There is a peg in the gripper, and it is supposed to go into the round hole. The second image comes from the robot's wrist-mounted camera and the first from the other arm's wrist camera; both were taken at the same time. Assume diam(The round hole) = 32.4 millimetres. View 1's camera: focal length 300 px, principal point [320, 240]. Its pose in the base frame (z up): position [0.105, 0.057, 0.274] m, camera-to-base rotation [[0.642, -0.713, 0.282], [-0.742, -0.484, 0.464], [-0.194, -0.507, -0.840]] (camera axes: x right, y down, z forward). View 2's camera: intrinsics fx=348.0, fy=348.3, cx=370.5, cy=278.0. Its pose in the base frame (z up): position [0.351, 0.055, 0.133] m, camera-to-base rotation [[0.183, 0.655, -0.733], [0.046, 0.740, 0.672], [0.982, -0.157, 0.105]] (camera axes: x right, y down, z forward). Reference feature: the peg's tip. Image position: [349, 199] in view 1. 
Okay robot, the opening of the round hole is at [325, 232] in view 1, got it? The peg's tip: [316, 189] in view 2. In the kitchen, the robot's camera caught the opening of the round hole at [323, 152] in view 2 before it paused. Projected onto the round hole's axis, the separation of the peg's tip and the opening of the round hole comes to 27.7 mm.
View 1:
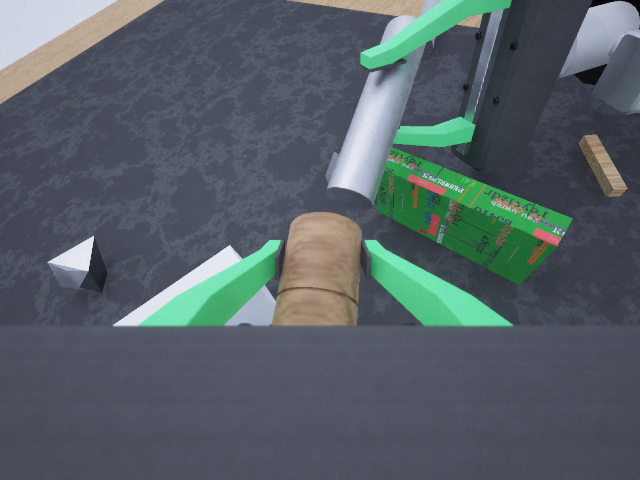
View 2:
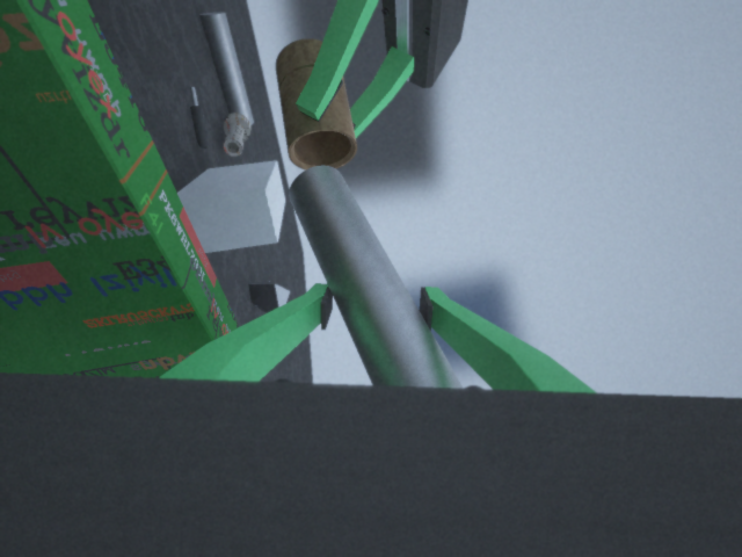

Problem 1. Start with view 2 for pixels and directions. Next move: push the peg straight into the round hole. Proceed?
Not yet. Tilt the peg's back end 13° left and 16° farther from the camera, pivoting on its tip. Move the peg 6.7 mm right and 10.2 mm farther from the camera. Then slide it straight in.
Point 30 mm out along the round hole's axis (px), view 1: [331, 189]
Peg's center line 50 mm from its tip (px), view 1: [373, 128]
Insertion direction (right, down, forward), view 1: [-0.11, 0.87, -0.49]
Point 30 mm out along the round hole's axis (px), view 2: [331, 200]
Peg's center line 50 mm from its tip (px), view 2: [354, 264]
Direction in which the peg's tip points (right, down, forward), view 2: [-0.41, -0.79, 0.46]
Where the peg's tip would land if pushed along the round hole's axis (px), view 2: [309, 142]
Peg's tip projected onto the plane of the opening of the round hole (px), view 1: [345, 238]

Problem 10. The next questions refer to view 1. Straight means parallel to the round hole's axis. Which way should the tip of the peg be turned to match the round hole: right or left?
Right

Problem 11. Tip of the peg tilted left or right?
Left
